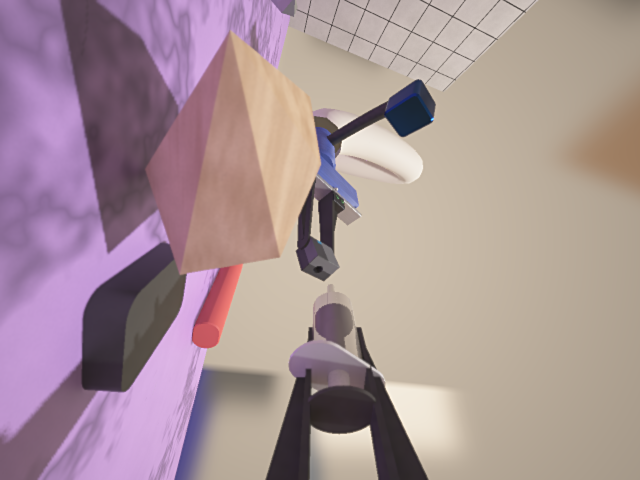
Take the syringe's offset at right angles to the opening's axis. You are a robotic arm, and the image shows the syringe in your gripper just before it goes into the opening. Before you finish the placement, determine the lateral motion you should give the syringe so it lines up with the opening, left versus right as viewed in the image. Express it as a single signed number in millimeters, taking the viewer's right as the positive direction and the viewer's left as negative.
-4.3 mm
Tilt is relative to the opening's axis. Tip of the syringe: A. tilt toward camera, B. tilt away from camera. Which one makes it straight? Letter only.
A
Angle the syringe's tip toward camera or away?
toward
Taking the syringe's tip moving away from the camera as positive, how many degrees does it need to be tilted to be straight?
-18°
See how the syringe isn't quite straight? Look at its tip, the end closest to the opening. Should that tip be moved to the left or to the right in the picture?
Left
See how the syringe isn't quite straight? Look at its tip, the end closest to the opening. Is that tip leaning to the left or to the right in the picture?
Right
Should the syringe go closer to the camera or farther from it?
Closer
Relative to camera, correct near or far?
Near
